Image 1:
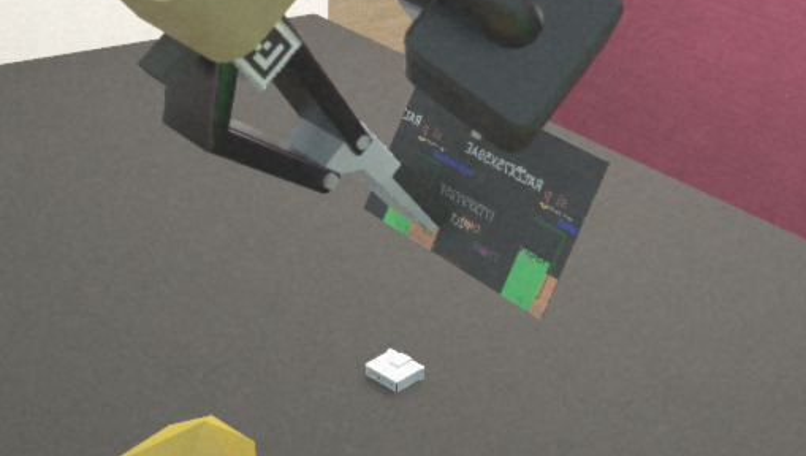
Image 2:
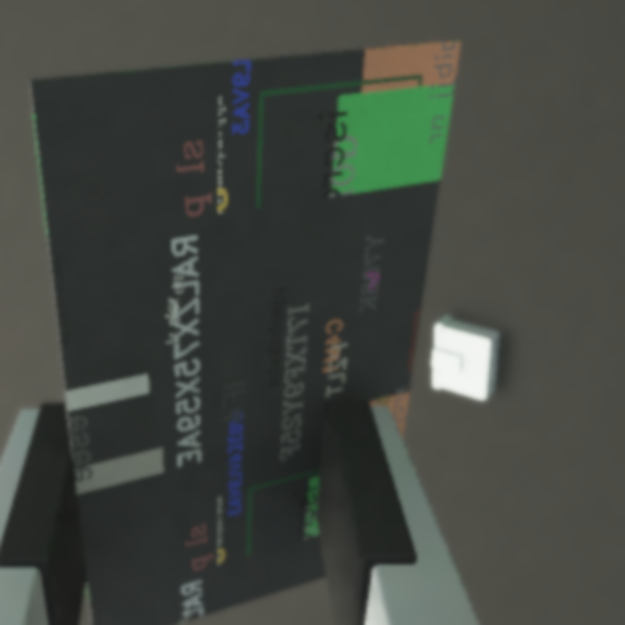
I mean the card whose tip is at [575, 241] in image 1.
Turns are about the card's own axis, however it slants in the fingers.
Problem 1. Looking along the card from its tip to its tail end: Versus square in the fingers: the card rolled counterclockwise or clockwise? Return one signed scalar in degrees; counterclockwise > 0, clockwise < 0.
23
